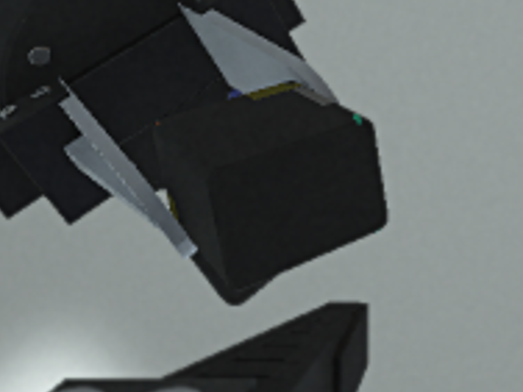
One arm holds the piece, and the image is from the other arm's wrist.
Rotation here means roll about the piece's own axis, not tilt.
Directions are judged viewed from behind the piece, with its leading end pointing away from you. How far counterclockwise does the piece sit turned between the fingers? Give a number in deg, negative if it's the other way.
20
